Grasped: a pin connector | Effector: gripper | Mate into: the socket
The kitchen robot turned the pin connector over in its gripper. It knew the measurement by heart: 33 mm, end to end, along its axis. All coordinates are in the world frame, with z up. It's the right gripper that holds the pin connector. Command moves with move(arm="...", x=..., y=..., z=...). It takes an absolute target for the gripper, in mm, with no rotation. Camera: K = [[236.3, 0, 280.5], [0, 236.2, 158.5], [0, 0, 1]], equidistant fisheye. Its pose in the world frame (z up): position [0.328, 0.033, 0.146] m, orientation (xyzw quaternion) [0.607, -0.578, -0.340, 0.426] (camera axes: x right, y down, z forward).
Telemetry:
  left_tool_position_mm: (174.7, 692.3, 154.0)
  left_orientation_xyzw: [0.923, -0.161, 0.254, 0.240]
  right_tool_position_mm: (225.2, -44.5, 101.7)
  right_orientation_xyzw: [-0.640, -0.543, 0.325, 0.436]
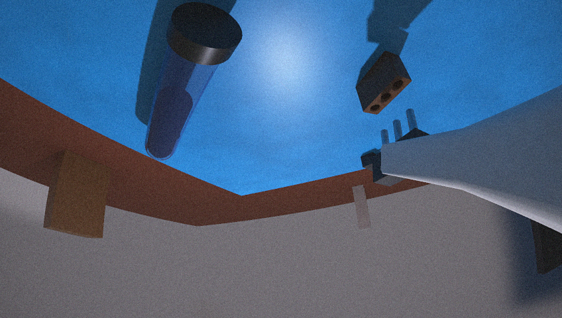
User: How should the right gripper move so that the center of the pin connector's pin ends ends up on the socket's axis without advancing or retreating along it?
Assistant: move(arm="right", x=229.8, y=-40.2, z=101.7)
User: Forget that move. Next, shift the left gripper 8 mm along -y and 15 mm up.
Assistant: move(arm="left", x=174.7, y=684.3, z=169.0)
